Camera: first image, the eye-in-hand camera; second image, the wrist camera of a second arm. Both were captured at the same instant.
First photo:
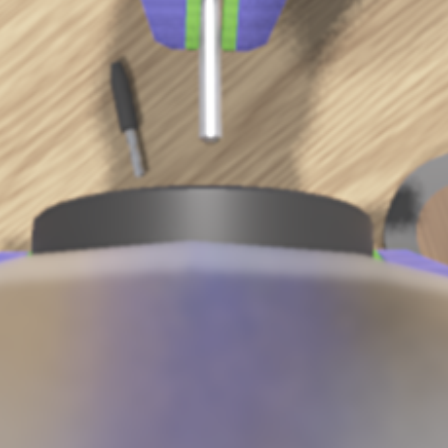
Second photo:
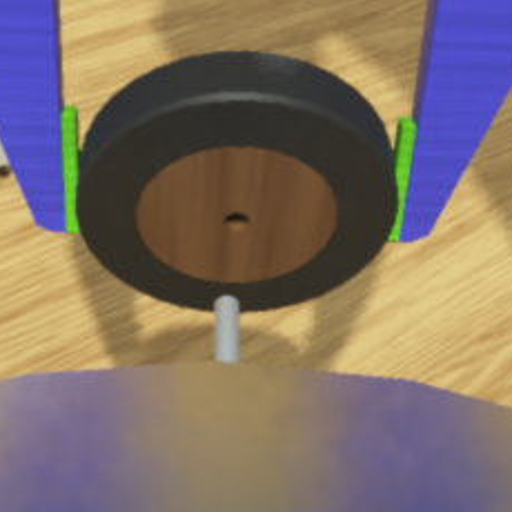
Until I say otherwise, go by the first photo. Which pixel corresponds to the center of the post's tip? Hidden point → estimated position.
[210, 143]
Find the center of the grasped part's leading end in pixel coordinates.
[201, 224]
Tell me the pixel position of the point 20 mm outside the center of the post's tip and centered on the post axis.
[211, 259]
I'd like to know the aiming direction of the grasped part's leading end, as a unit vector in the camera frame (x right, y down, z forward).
[0.00, -0.98, 0.20]
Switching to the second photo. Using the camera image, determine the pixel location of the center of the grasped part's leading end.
[236, 221]
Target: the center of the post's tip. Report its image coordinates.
[226, 299]
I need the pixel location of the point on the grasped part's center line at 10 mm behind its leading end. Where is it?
[235, 178]
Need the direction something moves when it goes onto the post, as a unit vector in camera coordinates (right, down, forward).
[0.00, 0.83, -0.56]
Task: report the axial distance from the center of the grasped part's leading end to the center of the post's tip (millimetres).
14.5
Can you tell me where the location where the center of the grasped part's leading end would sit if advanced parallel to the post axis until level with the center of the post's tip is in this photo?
[237, 289]
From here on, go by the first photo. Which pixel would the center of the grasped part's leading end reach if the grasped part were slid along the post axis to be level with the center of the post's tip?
[201, 138]
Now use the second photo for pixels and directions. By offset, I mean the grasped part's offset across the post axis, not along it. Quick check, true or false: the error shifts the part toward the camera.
True
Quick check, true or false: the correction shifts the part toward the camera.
False
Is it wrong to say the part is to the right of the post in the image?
No
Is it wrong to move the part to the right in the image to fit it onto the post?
Yes
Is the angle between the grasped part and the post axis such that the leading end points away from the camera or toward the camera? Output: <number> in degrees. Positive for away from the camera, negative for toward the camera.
0
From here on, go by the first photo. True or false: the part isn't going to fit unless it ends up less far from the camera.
False
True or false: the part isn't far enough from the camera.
True
